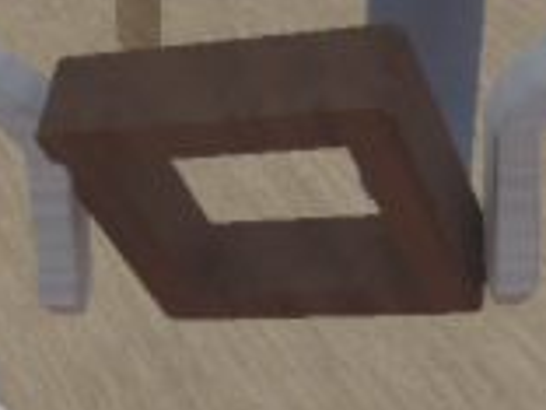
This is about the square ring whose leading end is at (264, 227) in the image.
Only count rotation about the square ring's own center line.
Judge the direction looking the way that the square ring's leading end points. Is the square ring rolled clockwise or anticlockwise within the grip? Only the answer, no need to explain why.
clockwise
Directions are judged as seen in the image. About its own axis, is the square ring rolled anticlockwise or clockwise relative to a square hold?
anticlockwise
